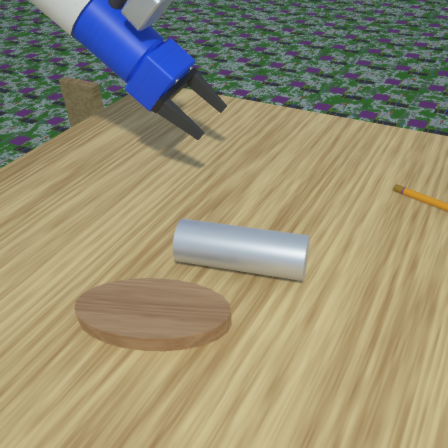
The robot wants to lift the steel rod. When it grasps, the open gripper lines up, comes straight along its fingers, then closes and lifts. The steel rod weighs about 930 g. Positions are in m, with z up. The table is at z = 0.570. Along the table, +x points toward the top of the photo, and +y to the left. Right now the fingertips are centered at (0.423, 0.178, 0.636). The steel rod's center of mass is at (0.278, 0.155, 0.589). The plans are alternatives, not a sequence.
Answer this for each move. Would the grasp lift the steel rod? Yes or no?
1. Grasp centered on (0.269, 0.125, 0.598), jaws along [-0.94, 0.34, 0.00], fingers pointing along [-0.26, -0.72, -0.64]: No
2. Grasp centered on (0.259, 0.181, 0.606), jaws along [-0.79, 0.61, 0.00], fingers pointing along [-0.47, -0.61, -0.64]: No
